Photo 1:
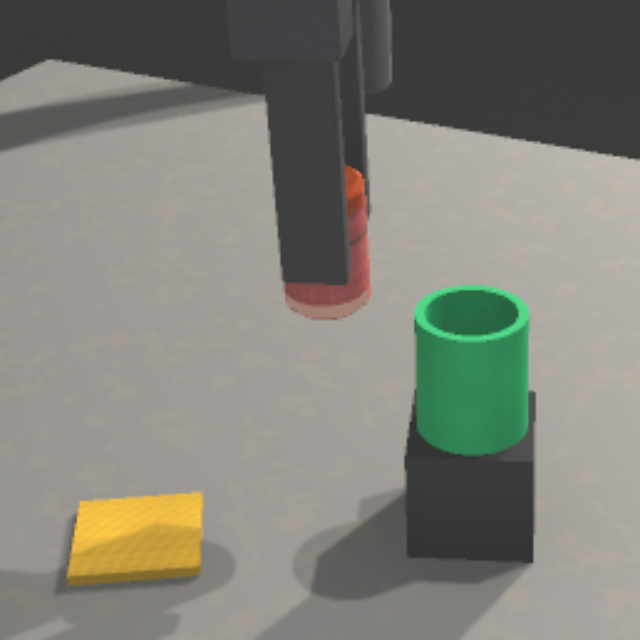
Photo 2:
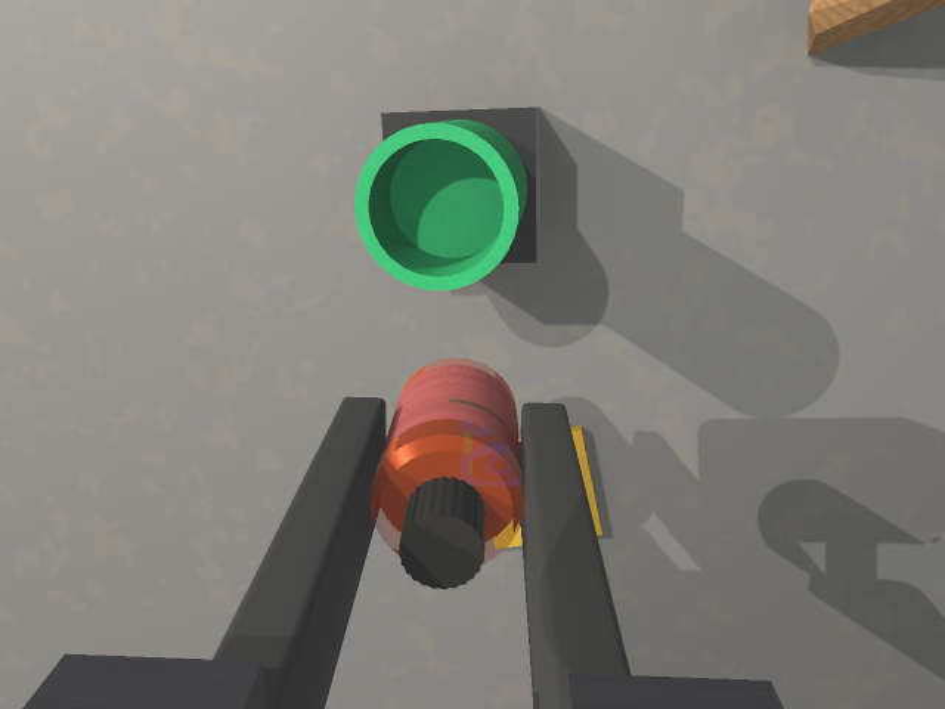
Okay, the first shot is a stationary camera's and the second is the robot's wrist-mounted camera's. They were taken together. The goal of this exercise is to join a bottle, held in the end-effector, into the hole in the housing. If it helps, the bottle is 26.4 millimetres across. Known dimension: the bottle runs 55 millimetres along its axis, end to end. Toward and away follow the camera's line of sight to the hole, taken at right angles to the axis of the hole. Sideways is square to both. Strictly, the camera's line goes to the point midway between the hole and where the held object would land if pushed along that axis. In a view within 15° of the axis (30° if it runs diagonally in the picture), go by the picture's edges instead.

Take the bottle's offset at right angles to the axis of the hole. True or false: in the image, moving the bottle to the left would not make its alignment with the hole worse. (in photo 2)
True
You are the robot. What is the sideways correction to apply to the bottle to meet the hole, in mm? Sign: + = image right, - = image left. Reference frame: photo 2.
-25 mm
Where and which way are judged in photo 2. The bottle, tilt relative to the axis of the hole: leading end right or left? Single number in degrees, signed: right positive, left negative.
-5
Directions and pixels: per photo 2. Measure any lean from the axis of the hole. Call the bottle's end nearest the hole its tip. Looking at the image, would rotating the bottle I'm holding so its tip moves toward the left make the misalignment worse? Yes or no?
Yes
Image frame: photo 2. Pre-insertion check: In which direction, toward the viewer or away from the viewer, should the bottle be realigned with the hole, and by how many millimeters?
Toward the viewer, 36 mm
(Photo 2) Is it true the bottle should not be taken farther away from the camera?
Yes
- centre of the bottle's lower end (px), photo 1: [328, 299]
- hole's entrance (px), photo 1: [471, 312]
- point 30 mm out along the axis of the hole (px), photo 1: [470, 224]
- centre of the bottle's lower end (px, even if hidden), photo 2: [457, 410]
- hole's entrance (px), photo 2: [435, 209]
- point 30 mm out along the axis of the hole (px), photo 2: [407, 232]
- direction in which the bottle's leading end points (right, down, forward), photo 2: [0.03, -0.31, 0.95]
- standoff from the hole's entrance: 5 mm
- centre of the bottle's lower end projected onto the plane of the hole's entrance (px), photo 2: [460, 401]
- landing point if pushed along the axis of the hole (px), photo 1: [329, 314]
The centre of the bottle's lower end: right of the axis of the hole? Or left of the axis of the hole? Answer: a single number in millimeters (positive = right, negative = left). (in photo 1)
-44
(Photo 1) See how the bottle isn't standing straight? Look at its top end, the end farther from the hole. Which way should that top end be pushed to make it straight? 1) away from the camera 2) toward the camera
1
